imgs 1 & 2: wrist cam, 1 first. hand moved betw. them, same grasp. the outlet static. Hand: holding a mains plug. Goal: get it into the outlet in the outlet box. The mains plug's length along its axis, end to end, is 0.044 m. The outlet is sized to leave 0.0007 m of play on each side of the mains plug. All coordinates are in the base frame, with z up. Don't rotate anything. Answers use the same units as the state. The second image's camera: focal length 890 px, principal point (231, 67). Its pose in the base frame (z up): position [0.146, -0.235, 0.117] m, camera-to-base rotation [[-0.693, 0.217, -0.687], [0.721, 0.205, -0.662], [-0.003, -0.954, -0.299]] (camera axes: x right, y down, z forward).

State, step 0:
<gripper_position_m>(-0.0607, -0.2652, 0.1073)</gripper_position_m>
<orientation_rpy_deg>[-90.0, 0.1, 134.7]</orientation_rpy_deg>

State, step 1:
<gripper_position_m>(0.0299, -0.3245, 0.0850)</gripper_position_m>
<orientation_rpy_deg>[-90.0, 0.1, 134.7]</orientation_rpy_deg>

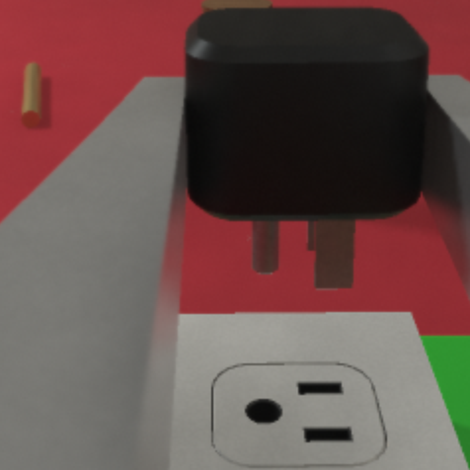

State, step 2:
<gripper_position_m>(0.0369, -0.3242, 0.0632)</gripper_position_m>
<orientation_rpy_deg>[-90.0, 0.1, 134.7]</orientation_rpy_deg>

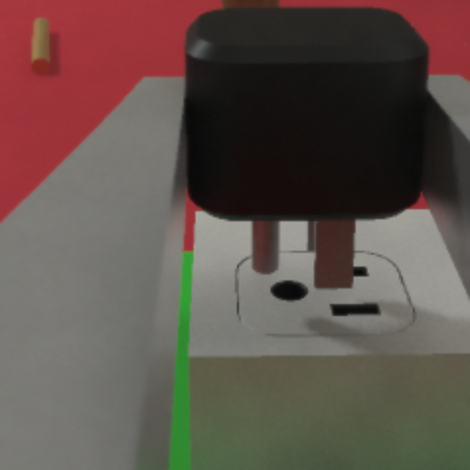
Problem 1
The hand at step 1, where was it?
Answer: (0.0299, -0.3245, 0.0850)
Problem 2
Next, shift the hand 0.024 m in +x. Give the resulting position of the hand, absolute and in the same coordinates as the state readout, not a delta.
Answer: (0.0609, -0.3242, 0.0632)
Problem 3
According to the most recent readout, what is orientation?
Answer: [-90.0, 0.1, 134.7]
